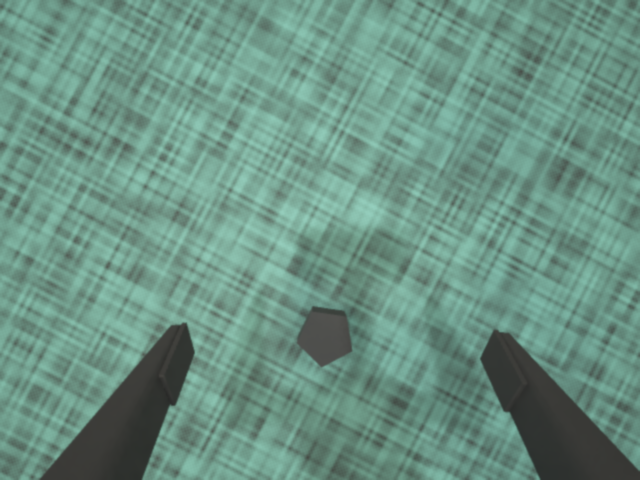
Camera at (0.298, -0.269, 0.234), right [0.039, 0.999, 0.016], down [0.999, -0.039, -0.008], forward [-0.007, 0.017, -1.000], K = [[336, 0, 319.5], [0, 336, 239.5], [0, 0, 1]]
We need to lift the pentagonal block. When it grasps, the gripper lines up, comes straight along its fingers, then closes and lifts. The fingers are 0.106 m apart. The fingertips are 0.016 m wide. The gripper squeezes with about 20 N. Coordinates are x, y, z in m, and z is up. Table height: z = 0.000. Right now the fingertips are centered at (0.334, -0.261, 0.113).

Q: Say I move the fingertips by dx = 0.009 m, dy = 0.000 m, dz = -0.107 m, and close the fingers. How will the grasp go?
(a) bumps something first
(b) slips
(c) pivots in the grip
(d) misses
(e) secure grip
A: e

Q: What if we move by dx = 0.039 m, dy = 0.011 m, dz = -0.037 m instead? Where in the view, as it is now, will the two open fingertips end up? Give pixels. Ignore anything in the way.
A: (247, 397) and (472, 401)

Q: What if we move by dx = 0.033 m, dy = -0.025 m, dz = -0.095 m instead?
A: (209, 349) and (375, 353)

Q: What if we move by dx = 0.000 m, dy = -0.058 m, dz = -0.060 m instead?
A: (122, 310) and (321, 315)

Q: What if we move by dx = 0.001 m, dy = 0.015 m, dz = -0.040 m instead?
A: (254, 314) and (474, 319)

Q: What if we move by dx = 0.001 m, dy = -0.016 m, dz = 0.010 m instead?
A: (130, 352) and (451, 359)

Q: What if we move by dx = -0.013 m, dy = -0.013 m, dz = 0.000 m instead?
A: (152, 302) and (447, 309)

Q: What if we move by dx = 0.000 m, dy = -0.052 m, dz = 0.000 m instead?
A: (44, 343) and (343, 350)
